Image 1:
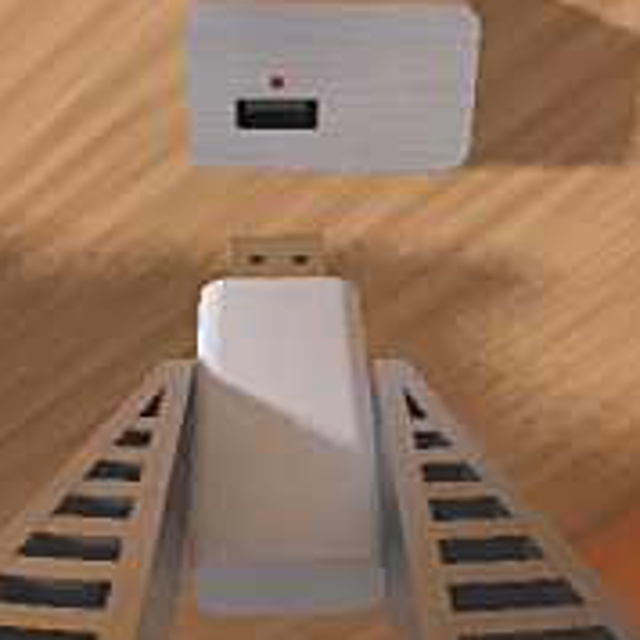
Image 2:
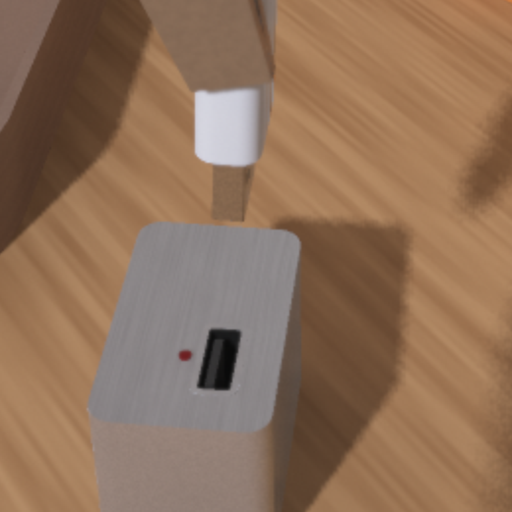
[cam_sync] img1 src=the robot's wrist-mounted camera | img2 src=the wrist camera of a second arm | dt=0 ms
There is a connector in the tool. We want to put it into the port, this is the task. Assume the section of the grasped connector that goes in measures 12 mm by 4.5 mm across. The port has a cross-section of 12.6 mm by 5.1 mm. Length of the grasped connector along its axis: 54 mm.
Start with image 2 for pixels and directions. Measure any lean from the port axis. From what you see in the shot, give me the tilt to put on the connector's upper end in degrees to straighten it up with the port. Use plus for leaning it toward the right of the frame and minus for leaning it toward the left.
-2°

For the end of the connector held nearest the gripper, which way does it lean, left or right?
right

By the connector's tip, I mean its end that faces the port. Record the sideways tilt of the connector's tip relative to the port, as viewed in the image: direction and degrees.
Left, 2°

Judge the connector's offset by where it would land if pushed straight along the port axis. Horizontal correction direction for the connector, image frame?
left

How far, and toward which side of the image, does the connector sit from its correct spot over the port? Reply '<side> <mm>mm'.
right 3.1mm
